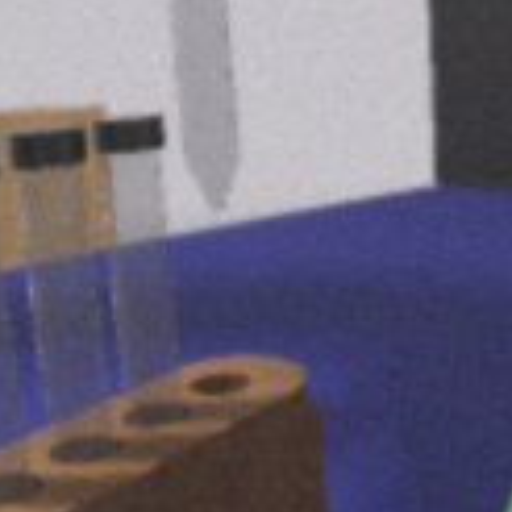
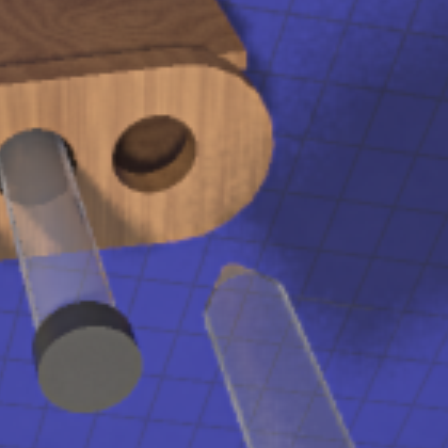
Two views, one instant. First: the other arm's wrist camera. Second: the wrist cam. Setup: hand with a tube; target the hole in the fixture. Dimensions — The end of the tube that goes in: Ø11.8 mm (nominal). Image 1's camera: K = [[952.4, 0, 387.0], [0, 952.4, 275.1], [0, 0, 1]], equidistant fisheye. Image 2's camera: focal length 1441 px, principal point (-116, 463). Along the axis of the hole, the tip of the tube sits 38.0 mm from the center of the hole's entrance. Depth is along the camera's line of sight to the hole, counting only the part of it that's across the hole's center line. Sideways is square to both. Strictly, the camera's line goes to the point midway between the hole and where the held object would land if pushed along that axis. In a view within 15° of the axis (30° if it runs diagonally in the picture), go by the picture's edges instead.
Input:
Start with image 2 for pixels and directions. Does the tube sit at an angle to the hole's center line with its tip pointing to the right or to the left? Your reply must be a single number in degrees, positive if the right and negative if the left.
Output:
2
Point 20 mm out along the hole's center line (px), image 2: (179, 212)
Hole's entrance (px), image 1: (219, 384)
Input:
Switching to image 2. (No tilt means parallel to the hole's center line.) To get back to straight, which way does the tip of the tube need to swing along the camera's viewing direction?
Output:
Toward the camera
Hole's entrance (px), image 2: (154, 154)
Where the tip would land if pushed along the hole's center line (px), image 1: (232, 378)
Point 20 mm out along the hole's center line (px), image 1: (211, 295)
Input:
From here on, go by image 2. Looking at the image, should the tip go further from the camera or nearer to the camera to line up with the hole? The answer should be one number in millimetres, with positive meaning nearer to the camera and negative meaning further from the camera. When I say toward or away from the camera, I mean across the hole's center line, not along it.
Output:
2.0
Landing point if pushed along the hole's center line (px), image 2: (177, 155)
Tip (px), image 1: (218, 208)
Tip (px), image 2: (231, 272)
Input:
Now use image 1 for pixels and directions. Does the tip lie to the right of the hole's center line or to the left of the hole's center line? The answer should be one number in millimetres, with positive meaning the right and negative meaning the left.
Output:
3.0
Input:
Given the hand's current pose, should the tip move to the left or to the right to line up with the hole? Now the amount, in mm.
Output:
Left, 3.0 mm
